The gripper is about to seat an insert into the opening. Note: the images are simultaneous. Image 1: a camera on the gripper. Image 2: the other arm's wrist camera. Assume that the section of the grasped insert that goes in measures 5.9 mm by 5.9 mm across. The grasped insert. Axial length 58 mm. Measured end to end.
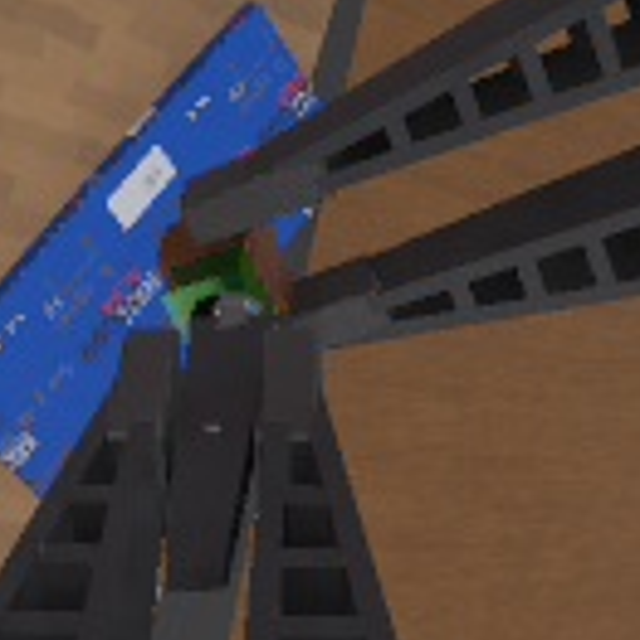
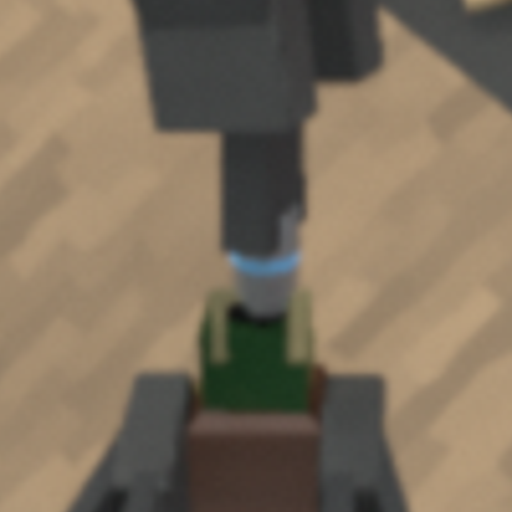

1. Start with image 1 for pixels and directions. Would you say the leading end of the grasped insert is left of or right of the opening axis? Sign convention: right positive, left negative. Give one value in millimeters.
3
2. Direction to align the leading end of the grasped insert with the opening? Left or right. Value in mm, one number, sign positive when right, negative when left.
-3
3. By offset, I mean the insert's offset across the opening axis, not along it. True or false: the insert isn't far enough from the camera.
True
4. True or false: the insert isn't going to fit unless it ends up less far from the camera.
False
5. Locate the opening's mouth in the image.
[216, 318]
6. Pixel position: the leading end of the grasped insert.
[239, 307]
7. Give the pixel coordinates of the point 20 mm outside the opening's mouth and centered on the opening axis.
[201, 392]
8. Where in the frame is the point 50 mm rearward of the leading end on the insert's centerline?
[202, 528]
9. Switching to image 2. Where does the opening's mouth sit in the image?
[257, 311]
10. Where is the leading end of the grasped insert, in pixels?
[266, 306]
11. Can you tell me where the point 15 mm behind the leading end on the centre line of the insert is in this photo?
[263, 162]
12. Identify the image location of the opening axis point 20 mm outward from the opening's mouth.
[252, 122]
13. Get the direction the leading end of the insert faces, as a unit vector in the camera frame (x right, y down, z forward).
[-0.02, 0.85, 0.53]
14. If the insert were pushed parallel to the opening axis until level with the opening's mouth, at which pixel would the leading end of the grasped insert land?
[267, 329]
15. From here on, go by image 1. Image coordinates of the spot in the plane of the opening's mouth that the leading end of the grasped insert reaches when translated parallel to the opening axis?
[240, 298]
